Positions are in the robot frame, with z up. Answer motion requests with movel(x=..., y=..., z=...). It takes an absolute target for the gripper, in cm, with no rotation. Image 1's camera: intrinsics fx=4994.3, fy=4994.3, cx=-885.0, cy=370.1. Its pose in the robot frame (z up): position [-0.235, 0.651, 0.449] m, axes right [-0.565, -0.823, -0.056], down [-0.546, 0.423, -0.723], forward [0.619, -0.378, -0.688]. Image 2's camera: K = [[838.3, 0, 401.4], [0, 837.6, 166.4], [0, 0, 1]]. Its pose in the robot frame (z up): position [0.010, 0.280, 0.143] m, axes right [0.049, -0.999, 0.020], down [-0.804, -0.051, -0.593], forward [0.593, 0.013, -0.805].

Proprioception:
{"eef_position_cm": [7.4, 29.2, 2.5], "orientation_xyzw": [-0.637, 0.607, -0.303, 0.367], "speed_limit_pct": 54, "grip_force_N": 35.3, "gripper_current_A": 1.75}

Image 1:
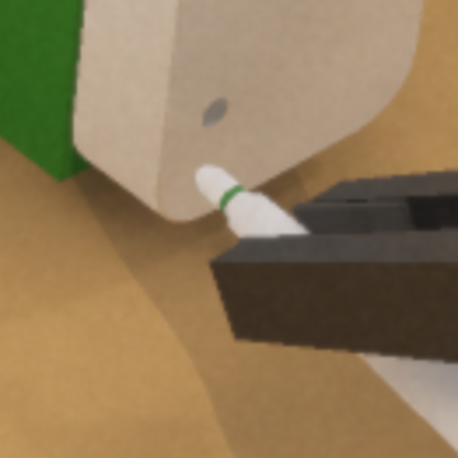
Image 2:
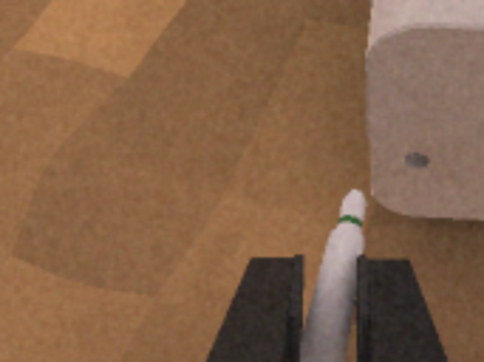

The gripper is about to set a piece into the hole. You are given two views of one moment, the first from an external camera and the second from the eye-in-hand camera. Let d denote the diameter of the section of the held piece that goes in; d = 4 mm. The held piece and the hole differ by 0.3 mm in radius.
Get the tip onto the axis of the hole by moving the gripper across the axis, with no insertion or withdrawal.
movel(x=7.4, y=28.2, z=2.4)
